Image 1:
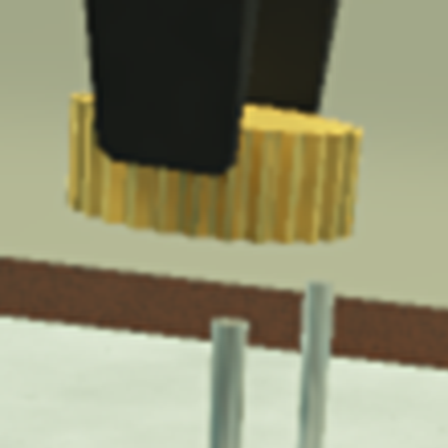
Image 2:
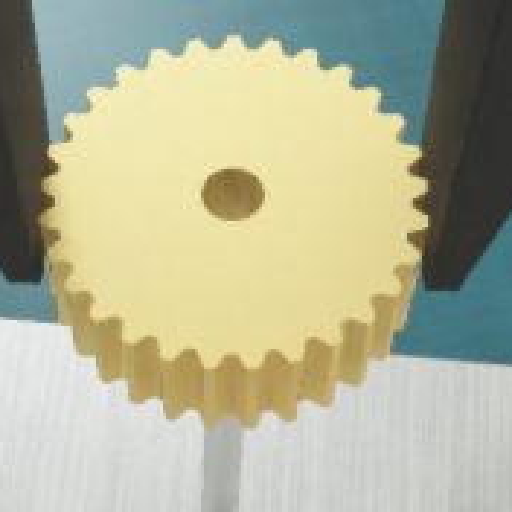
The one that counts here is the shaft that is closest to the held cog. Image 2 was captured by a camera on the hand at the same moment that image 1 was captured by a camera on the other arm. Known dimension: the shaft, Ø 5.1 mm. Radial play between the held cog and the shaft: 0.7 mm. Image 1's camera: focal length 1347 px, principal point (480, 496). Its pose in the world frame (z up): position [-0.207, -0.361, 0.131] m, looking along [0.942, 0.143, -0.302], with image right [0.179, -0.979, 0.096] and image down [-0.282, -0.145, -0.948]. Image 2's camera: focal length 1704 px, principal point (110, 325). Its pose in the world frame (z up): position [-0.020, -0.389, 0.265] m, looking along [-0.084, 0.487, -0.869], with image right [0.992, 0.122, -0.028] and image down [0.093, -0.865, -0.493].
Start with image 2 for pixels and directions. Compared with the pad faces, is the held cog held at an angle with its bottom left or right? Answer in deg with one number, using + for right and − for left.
0
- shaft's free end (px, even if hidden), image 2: (229, 353)
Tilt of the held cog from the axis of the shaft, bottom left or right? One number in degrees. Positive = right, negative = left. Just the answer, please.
1
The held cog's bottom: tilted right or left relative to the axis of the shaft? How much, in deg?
right, 1 deg
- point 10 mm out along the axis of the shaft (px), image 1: (232, 252)
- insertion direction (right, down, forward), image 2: [0.03, 0.49, 0.87]
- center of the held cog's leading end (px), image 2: (231, 264)
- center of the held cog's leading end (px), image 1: (213, 216)
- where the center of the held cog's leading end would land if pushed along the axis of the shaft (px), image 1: (209, 320)
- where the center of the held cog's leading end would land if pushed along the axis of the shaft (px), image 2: (227, 330)
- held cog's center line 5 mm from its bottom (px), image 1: (215, 180)
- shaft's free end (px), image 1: (229, 322)
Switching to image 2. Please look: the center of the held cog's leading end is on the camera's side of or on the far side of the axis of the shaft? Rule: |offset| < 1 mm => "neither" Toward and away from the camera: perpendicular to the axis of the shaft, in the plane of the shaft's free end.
far side
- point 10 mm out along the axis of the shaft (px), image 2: (232, 309)
